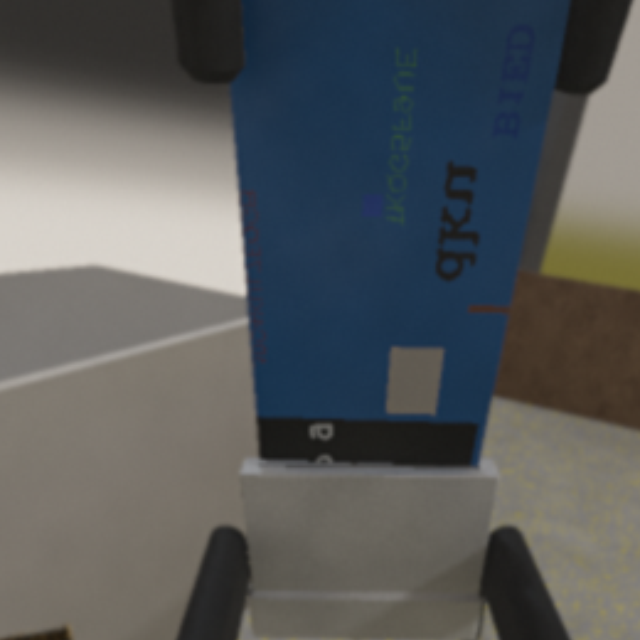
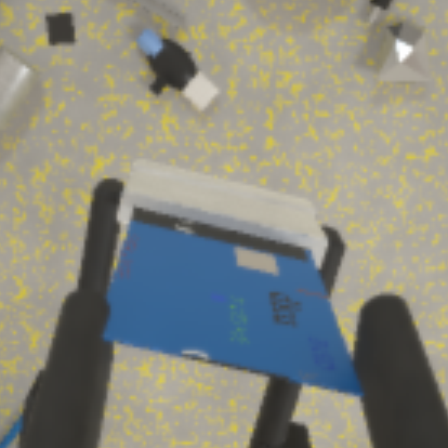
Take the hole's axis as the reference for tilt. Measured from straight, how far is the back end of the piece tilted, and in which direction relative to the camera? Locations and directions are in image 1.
4°, toward the camera
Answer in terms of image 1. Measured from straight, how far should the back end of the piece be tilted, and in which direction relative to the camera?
4°, away from the camera
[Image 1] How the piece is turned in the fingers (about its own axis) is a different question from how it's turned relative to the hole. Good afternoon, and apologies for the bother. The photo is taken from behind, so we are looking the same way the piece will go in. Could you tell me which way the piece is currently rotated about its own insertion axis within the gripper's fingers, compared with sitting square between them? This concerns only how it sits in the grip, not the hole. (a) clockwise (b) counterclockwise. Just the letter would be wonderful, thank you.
a
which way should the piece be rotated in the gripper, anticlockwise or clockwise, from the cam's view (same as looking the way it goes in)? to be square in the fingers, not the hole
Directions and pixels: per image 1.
anticlockwise
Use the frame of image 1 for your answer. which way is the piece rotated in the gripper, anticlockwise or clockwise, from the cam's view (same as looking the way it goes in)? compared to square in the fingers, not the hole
clockwise
